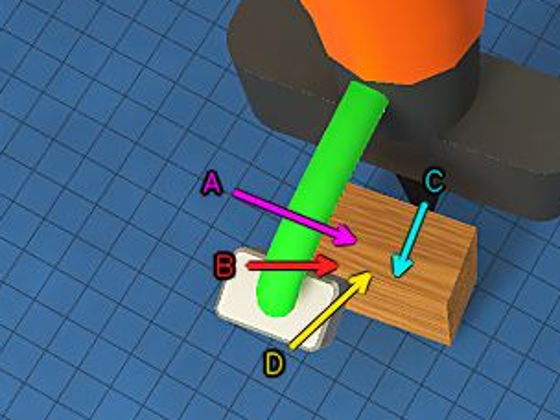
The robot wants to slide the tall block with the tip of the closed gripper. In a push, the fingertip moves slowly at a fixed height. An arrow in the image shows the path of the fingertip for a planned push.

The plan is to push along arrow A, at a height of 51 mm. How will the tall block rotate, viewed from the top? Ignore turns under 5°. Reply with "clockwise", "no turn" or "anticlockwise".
no turn

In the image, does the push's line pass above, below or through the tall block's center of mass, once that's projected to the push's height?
Through it

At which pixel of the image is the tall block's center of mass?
(391, 264)

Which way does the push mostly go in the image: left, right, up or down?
right

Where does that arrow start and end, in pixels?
From (236, 193) to (352, 240)
